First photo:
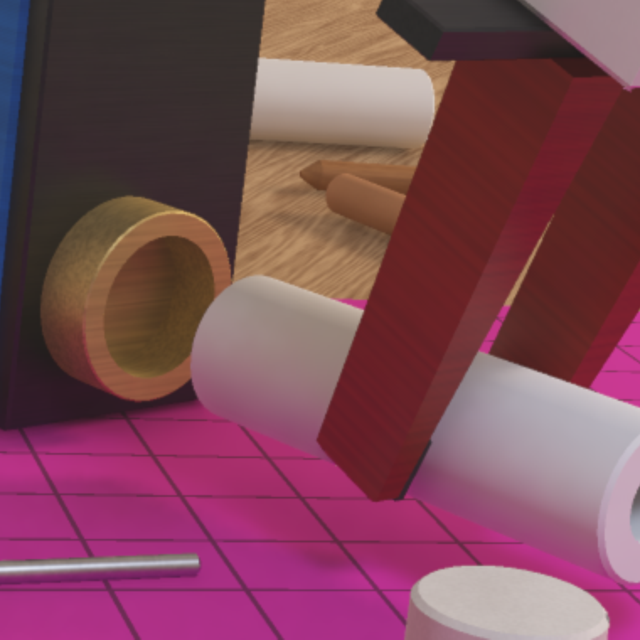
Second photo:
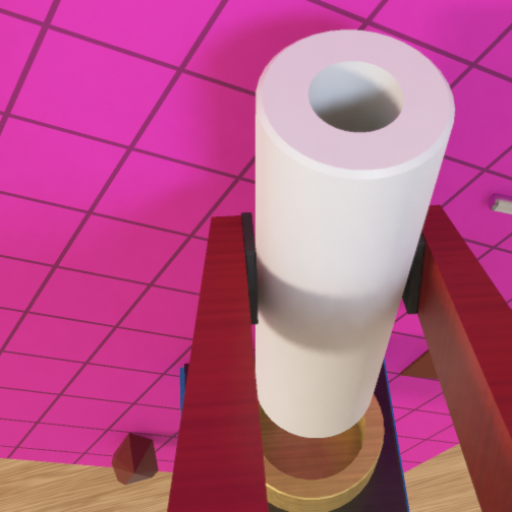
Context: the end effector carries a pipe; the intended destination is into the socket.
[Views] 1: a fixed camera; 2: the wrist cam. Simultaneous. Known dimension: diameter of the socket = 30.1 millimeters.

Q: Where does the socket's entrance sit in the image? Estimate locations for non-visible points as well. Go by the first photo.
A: x=160, y=307
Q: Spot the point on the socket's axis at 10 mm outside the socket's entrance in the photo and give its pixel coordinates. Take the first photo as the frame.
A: x=192, y=319
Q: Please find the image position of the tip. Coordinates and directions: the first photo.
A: x=245, y=347
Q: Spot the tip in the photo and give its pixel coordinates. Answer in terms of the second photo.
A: x=314, y=381
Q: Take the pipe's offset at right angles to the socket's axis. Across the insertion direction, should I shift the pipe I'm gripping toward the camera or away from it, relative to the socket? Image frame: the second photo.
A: I should shift it toward the camera.
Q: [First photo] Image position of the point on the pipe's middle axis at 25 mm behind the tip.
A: x=335, y=381
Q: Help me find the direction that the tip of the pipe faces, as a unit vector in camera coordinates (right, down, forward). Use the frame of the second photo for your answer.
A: [-0.05, 0.55, 0.83]
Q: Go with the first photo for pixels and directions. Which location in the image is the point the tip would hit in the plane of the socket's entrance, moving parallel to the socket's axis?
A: x=160, y=314
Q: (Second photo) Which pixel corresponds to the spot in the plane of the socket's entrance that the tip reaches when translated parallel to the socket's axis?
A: x=309, y=419
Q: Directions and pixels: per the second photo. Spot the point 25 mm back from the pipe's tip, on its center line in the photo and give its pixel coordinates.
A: x=321, y=334
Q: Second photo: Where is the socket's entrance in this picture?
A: x=310, y=424
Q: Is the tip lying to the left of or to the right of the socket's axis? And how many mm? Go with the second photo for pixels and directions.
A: 1 mm left
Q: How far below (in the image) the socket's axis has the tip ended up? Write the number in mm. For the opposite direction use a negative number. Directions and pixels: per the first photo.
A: +1
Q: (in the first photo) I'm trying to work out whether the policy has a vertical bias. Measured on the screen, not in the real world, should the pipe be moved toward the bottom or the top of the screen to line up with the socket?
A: Top
